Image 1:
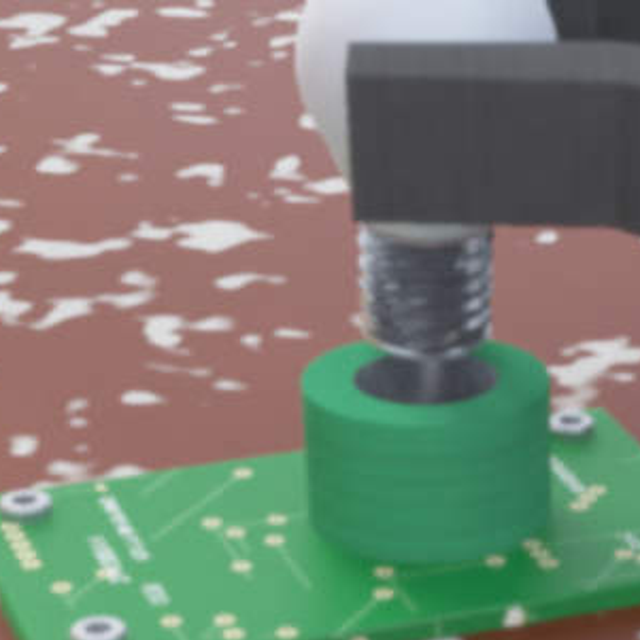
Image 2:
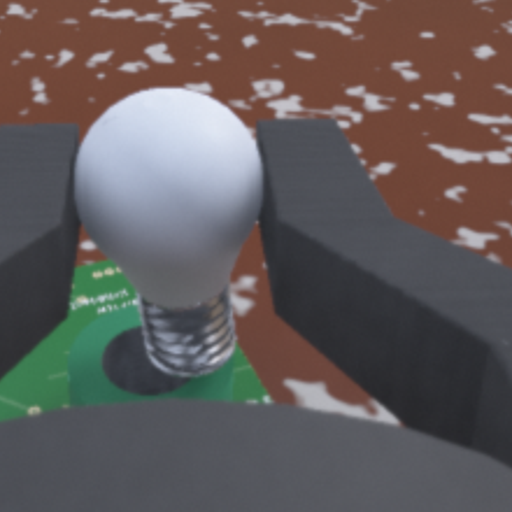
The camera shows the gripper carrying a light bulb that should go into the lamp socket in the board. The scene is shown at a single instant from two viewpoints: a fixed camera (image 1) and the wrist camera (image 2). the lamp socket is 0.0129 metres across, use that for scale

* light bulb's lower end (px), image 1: [425, 333]
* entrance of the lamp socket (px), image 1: [426, 378]
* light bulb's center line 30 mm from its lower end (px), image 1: [428, 12]
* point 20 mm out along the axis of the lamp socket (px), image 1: [418, 159]
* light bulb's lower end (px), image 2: [191, 345]
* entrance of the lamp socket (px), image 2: [150, 358]
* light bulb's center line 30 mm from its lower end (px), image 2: [164, 151]
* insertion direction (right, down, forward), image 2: [0.02, 0.91, 0.42]
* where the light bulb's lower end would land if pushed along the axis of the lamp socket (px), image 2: [191, 357]
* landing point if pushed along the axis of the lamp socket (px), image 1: [426, 355]

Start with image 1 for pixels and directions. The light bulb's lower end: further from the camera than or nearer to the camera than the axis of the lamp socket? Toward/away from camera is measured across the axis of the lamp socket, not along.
further

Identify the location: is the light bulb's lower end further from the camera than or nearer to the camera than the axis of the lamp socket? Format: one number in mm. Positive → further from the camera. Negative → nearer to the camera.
+5

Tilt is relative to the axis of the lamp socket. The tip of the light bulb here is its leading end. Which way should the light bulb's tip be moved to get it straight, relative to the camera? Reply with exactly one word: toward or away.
toward

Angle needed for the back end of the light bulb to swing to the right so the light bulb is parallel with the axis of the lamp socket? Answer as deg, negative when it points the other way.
-2

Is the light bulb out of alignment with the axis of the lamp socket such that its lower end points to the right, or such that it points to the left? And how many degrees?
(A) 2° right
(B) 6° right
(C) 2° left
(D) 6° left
C

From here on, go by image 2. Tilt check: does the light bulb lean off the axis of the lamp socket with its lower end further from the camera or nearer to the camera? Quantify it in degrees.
further, 2°

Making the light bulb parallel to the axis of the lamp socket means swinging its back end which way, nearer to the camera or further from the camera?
further
